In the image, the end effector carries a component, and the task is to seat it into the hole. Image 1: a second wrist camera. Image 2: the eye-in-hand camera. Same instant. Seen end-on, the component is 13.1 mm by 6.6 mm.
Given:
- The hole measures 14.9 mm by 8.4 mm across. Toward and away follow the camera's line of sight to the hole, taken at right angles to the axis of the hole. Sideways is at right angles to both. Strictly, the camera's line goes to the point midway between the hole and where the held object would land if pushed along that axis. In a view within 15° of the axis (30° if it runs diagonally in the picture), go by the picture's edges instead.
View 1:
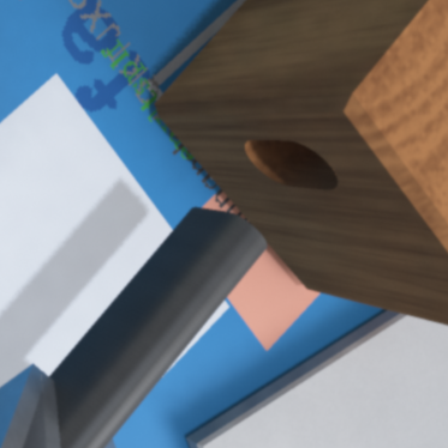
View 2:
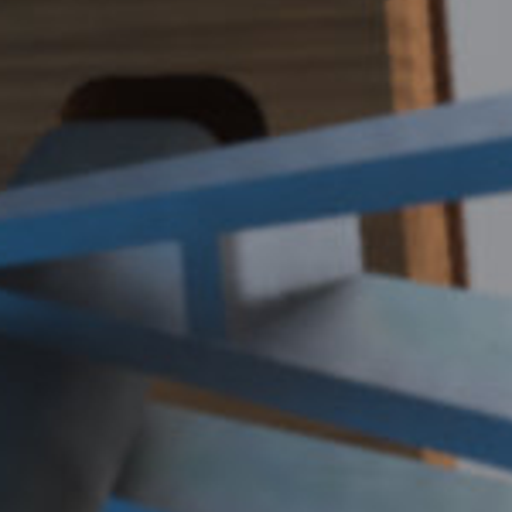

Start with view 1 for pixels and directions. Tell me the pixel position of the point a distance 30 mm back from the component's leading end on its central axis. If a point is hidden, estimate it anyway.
(64, 424)

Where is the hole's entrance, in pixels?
(289, 164)

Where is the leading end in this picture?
(227, 227)

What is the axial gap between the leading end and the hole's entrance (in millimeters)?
11.2 mm

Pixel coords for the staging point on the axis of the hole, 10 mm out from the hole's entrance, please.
(239, 225)

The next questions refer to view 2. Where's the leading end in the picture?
(126, 171)

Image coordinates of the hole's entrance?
(160, 133)

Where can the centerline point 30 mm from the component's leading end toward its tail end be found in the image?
(42, 333)

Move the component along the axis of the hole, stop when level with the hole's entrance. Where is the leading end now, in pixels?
(151, 124)

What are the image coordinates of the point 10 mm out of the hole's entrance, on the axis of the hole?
(139, 176)

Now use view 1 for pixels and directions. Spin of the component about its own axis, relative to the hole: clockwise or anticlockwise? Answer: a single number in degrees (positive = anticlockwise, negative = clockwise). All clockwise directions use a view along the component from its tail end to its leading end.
0

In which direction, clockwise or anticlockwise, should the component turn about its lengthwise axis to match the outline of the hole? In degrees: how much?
0 degrees

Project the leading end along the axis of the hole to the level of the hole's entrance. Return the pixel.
(283, 160)

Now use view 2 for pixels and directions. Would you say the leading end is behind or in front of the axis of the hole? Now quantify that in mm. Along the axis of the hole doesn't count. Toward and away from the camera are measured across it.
In front, 0.3 mm
